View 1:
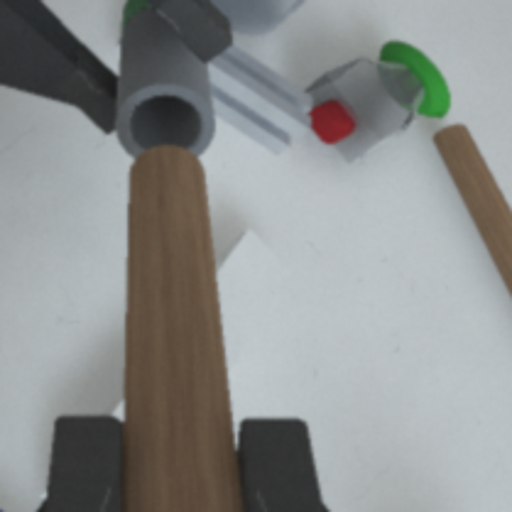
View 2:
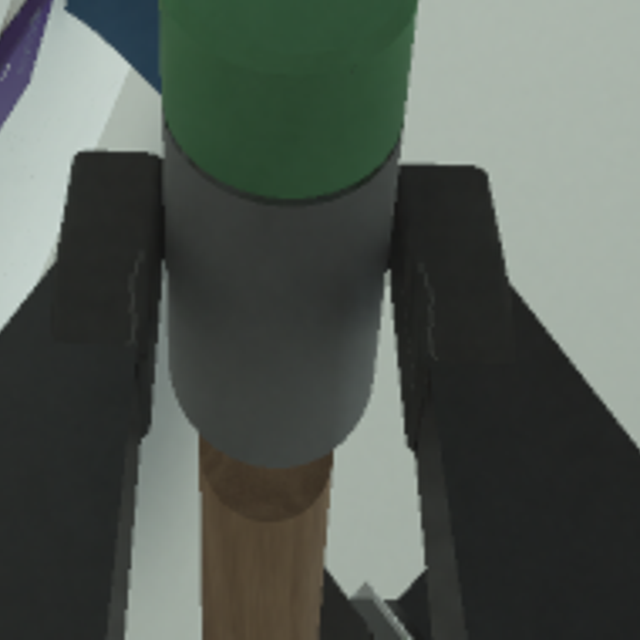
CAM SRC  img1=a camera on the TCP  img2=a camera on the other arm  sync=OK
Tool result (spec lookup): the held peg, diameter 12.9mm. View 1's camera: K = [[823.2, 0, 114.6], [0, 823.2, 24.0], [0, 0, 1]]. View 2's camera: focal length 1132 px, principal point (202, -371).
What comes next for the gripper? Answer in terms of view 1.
It's lined up and straight, so guide it straight in.

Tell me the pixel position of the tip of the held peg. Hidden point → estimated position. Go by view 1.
(166, 177)

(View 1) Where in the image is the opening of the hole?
(165, 127)

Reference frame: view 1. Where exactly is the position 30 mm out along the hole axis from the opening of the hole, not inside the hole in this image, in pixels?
(169, 238)

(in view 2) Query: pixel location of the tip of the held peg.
(266, 444)

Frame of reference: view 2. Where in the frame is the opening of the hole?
(270, 353)

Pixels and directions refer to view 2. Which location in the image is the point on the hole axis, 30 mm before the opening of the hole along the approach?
(263, 527)

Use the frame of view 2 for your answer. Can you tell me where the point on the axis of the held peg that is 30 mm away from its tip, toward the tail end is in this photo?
(260, 597)

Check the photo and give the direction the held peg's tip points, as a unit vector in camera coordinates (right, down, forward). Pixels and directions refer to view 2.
[-0.01, -0.89, -0.46]

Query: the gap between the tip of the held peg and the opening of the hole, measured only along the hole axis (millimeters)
14.9 mm

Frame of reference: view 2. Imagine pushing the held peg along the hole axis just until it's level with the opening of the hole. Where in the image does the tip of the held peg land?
(270, 352)

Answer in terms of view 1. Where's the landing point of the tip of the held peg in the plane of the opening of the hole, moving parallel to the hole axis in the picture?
(165, 127)
